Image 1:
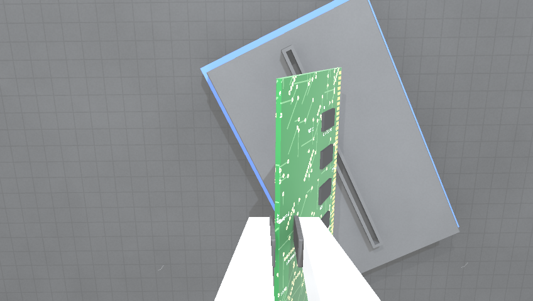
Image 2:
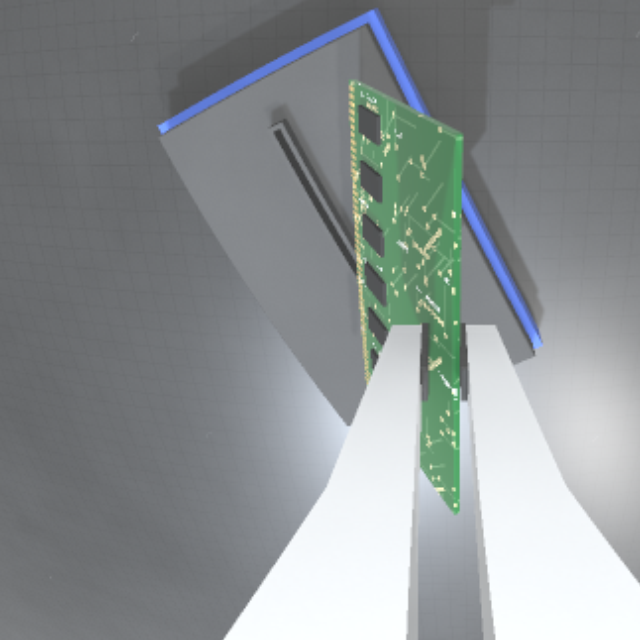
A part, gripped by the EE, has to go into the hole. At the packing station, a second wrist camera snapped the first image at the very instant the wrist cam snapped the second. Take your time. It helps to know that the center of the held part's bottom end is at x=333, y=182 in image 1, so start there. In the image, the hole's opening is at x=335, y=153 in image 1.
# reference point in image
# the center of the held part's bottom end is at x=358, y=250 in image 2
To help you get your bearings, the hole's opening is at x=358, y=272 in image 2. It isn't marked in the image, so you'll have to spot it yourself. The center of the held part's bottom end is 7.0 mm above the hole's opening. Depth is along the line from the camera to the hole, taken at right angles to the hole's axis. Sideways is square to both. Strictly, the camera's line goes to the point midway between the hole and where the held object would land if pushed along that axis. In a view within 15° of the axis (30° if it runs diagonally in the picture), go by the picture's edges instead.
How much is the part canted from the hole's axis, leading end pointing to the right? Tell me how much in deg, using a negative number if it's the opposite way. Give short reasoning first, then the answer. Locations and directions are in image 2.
Leading end at x=358, y=250
50 mm back along its center line: x=437, y=342
If it were straight, that would be at x=329, y=354
The difference has a component of 102.7 px to the right
At about 4.78 px/mm, that's 102.7 / 4.78 = 21.5 mm
Its tail end leans asin(21.5 / 50) = 25° that way, so its leading end points to the left
Answer: -25

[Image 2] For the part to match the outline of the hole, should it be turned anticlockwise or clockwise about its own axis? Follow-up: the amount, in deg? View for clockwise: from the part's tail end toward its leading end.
Anticlockwise, 26°

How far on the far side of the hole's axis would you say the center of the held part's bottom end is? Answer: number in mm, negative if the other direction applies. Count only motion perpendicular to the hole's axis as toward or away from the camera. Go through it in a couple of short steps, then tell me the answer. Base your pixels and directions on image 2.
Image 2: leading end at x=358, y=250, hole at x=358, y=272
Image 1: leading end at x=333, y=182, hole at x=335, y=153
Let g be the gap along the axis, d the offset away from image 2's camera, and s the offset to the right in image 2
s ≈ -1.7 mm
In image 2 it looks -6.1 mm out along the axis: 0.49 g + 0.87 d + 0.01 s = -6.1
In image 1 it looks 9.8 mm out along the axis: 0.33 g - 0.58 d - 0.75 s = 9.8
Solving: g = 6.8 mm, d = -10.8 mm
Answer: -10.8
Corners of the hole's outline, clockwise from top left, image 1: x=287, y=56, x=292, y=53, x=378, y=239, x=373, y=241
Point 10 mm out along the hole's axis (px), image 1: x=340, y=160
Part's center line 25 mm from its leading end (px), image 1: x=314, y=203
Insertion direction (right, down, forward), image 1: [0.00, -0.25, 0.97]
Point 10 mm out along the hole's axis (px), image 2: x=353, y=289
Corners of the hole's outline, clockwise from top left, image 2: x=276, y=137, x=283, y=134, x=432, y=383, x=426, y=386
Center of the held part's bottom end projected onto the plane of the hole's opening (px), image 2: x=361, y=239
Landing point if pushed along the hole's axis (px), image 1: x=331, y=177

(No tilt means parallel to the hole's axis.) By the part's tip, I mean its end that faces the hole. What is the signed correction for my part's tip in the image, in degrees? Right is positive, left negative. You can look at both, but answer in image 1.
-22°
